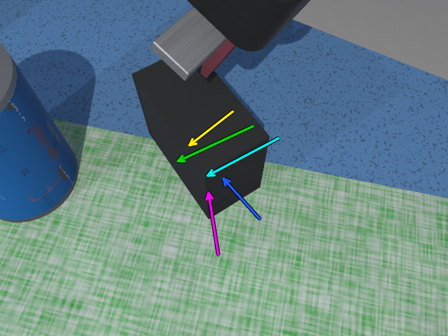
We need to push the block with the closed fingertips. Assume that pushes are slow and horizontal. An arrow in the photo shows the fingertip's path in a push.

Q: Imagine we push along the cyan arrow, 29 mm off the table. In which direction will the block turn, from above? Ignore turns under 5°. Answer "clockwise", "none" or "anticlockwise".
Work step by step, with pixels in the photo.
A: The push goes from (278, 138) to (207, 175).
In the photo, it goes mostly left.
The center of mass is at (200, 134). Projected to the push's height, it's at (201, 140).
The push's line passes below the center of mass.
Pushing left, below the center of mass, turns it clockwise.
Answer: clockwise
